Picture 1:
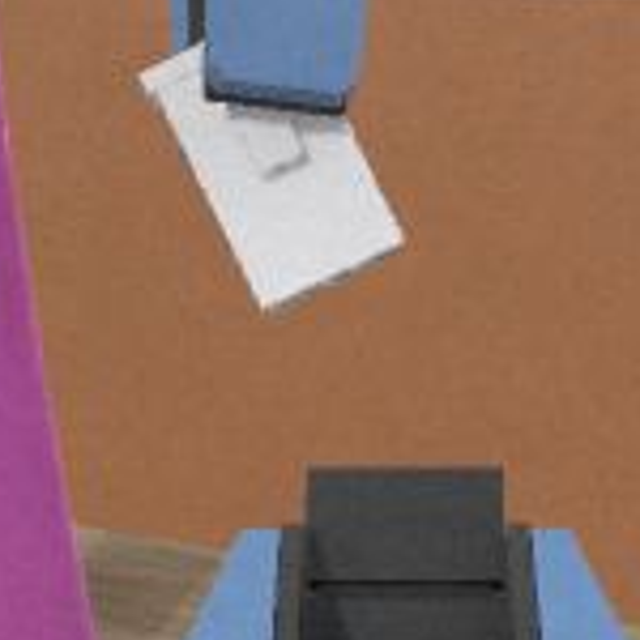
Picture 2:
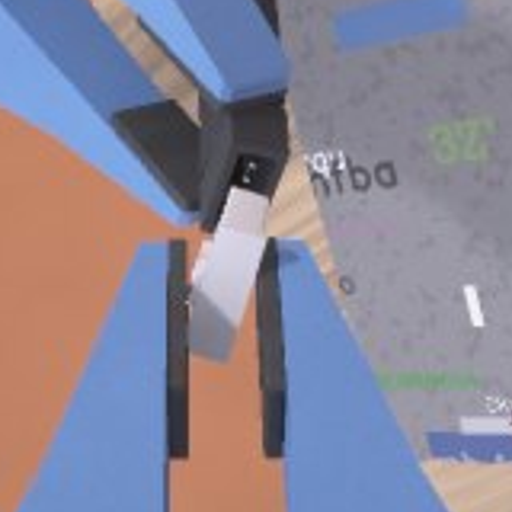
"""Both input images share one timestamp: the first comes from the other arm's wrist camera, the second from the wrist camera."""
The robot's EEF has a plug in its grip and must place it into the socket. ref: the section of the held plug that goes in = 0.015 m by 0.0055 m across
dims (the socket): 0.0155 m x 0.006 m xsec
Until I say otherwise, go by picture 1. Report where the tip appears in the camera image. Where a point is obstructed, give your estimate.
[334, 280]
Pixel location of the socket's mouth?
[404, 477]
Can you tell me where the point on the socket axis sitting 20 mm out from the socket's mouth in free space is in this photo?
[403, 280]
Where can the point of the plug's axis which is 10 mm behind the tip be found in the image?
[288, 186]
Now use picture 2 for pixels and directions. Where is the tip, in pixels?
[235, 242]
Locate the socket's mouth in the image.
[244, 193]
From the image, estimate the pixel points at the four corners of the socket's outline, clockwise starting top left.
[239, 152], [277, 159], [248, 233], [212, 226]
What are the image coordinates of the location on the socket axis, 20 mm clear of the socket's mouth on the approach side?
[248, 287]
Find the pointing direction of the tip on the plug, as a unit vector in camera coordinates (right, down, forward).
[0.10, -0.29, 0.95]
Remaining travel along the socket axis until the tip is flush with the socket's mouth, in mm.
19 mm
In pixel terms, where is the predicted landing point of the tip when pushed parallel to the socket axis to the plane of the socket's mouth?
[232, 156]
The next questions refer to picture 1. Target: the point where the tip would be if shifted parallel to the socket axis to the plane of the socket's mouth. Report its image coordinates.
[333, 468]
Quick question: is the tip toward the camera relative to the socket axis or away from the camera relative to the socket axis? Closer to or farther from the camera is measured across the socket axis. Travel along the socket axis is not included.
toward
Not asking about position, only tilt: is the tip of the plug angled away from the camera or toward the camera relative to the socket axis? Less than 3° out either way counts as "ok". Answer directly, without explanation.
away
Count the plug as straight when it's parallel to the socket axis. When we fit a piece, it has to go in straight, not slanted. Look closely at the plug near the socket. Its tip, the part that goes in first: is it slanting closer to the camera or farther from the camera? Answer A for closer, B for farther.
B
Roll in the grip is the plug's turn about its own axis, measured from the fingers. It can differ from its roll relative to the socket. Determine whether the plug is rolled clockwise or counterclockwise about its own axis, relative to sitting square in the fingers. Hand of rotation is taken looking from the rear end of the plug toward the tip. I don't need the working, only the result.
clockwise
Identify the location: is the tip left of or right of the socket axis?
left
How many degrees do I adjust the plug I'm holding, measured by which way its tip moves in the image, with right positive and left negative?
-26°
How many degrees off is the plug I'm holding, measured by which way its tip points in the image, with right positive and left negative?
26°
